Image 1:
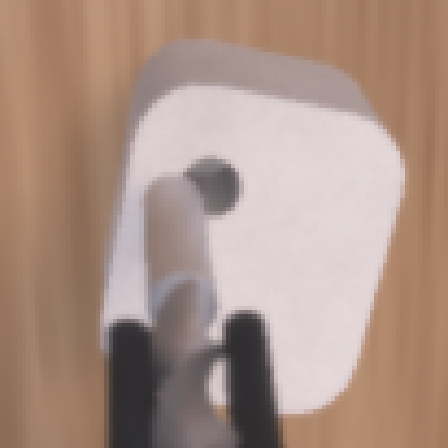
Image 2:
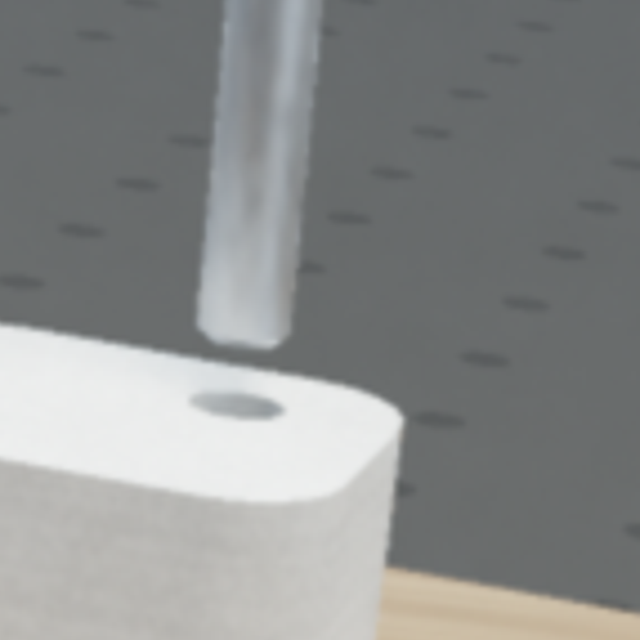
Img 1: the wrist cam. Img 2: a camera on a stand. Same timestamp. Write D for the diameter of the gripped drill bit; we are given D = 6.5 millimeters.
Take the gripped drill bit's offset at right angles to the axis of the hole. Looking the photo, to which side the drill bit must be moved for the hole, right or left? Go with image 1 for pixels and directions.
Right
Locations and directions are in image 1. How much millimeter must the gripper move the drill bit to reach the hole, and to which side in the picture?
4.4 mm to the right
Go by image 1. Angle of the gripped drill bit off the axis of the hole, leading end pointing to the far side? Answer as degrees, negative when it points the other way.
-1
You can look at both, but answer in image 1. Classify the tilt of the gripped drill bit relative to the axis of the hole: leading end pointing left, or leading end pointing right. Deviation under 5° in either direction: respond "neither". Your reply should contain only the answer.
neither
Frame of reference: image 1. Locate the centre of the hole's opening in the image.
(210, 188)
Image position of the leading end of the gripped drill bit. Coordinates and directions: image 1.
(172, 201)
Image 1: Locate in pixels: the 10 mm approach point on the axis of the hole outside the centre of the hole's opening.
(215, 214)
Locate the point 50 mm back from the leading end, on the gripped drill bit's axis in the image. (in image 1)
(191, 394)
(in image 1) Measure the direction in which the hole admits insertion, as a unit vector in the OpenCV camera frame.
[-0.08, -0.48, 0.88]
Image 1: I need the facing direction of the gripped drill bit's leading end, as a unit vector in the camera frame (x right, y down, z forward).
[-0.09, -0.49, 0.87]
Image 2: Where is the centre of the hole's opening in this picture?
(237, 405)
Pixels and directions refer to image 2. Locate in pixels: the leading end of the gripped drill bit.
(242, 337)
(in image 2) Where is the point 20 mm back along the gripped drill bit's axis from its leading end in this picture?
(269, 55)
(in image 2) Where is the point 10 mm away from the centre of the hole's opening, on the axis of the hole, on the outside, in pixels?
(253, 265)
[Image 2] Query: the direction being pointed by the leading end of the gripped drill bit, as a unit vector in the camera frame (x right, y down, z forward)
[-0.09, 0.94, 0.32]
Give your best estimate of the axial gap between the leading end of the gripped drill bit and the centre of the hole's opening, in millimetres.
3.7 mm
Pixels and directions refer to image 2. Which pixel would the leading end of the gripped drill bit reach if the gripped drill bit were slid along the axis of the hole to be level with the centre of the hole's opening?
(237, 388)
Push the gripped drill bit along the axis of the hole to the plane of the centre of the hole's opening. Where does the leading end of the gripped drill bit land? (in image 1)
(171, 191)
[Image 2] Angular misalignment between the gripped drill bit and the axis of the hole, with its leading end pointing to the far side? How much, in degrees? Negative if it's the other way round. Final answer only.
0
